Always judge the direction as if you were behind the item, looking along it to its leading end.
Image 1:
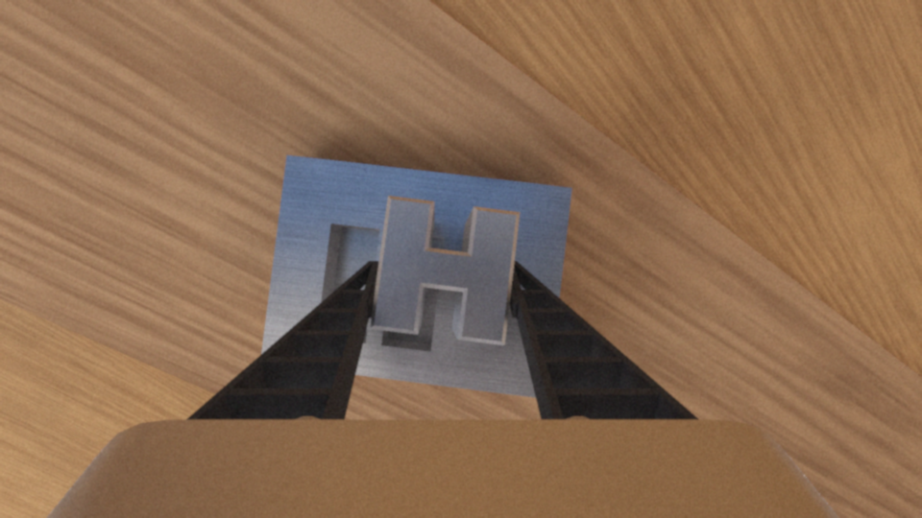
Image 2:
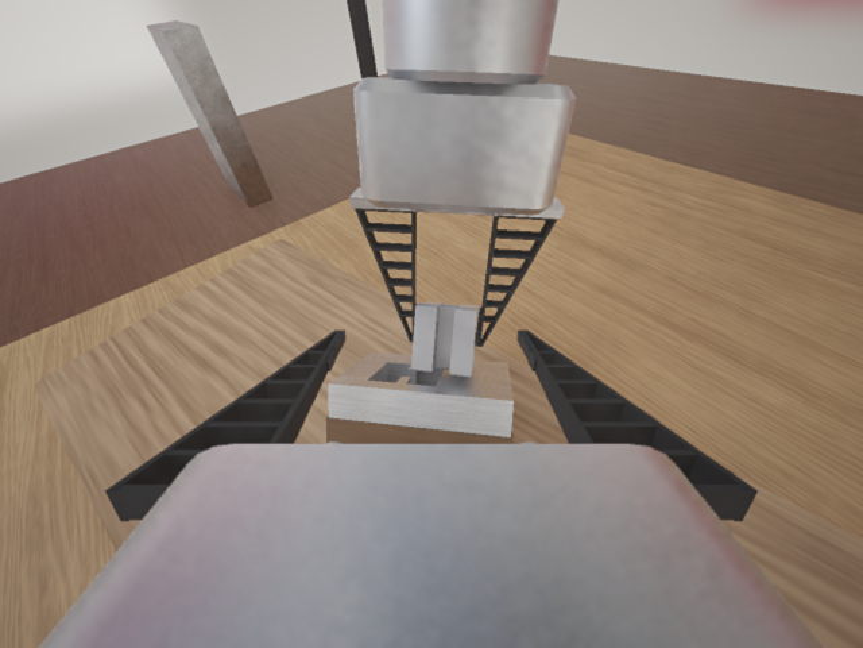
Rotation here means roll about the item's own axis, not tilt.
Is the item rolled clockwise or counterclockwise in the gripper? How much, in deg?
Clockwise, 7.2°
